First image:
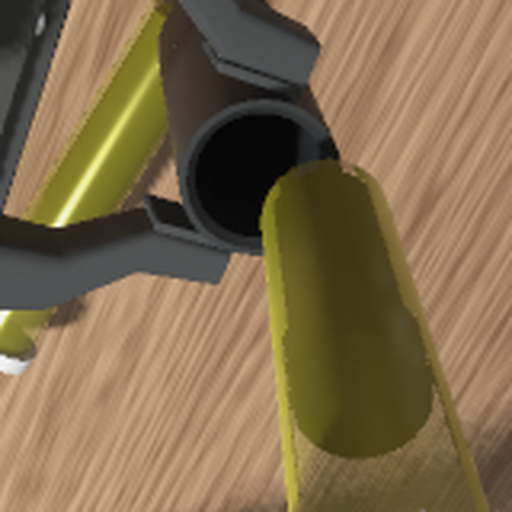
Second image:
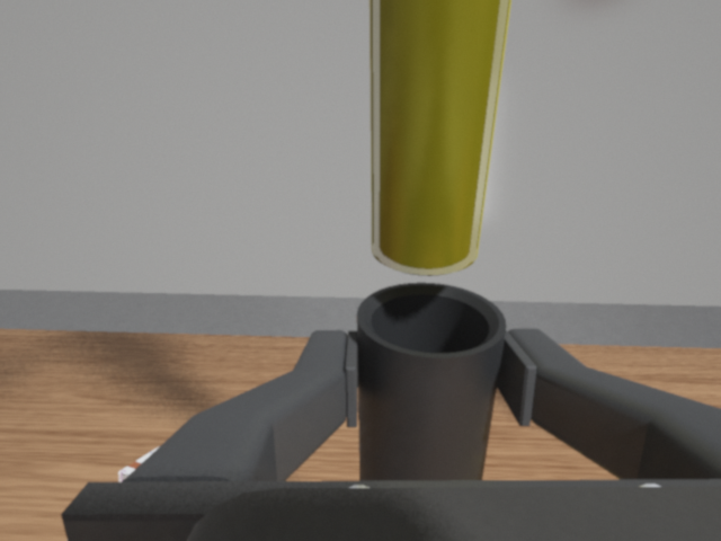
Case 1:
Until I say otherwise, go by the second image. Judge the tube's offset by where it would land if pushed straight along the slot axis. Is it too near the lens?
No
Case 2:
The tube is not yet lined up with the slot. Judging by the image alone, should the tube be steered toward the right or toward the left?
Toward the right
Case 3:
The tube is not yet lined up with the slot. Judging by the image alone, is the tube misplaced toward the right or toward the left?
Toward the left
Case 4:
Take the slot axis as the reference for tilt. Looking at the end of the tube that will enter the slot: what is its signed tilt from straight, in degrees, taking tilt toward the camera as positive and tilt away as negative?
-5.2°
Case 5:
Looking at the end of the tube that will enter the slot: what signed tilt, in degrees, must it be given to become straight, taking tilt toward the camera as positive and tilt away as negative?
5.2°
